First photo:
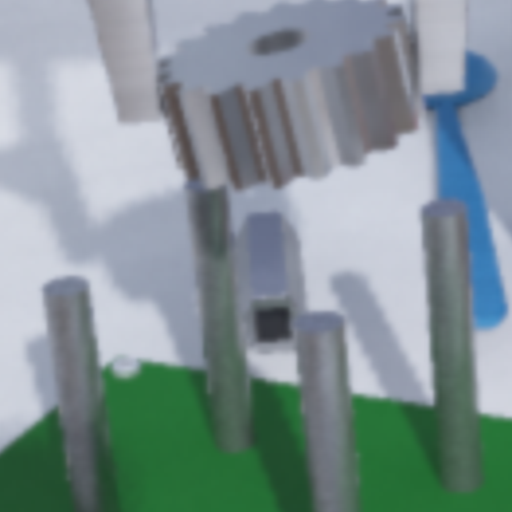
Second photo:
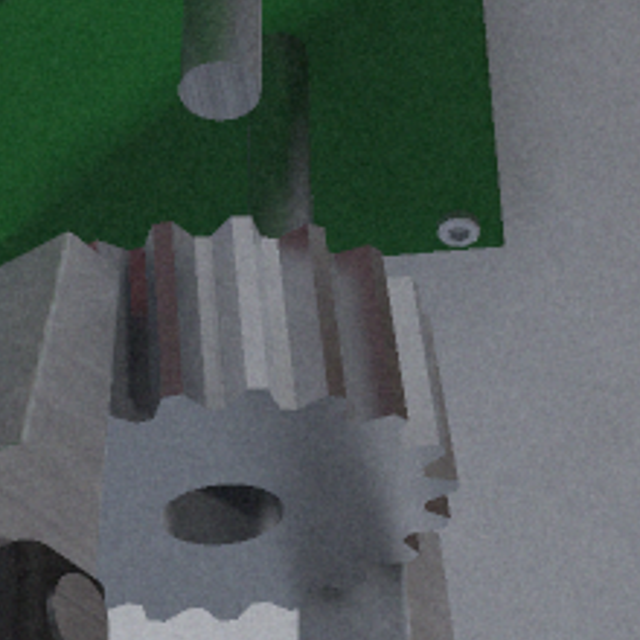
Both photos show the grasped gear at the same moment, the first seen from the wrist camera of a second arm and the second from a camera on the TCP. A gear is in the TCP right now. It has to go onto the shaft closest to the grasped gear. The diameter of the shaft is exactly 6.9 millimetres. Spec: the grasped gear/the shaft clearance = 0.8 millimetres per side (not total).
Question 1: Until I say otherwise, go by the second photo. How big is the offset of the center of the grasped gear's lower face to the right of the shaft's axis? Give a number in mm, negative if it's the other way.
0
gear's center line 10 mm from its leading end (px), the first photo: (283, 63)
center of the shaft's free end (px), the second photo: (220, 91)
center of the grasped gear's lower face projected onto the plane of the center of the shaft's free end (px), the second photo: (216, 93)
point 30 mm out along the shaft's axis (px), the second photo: (212, 392)
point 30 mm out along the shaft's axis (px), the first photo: (299, 106)
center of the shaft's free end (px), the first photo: (318, 321)
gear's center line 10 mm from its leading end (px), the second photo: (219, 475)
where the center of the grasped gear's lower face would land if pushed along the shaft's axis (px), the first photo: (318, 320)
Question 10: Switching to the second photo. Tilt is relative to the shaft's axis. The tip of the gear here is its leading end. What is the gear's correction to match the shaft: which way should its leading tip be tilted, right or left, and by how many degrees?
Right, 5 degrees
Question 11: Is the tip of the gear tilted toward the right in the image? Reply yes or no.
no
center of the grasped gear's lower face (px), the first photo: (301, 136)
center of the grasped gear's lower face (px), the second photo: (209, 347)
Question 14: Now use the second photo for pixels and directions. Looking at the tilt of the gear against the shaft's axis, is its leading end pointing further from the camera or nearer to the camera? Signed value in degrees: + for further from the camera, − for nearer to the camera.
-6
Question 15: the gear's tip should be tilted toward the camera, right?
no
